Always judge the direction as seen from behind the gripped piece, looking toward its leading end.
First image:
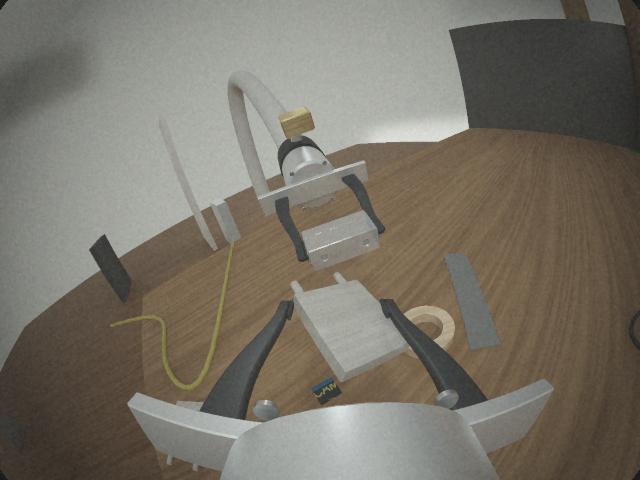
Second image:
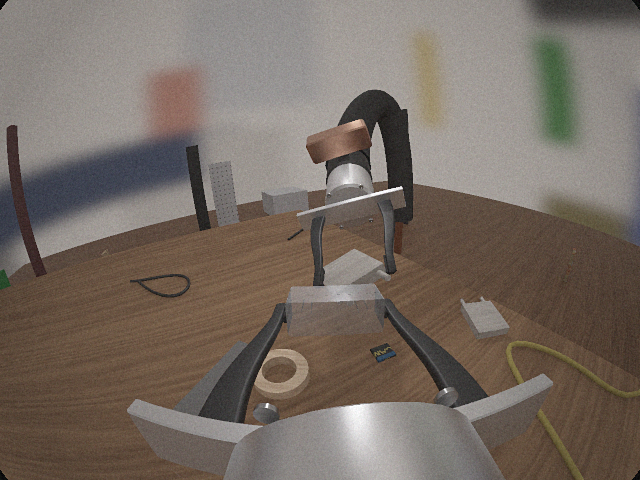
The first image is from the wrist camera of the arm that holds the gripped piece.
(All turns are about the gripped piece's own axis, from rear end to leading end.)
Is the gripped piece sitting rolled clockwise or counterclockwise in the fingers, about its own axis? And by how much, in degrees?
10 deg clockwise
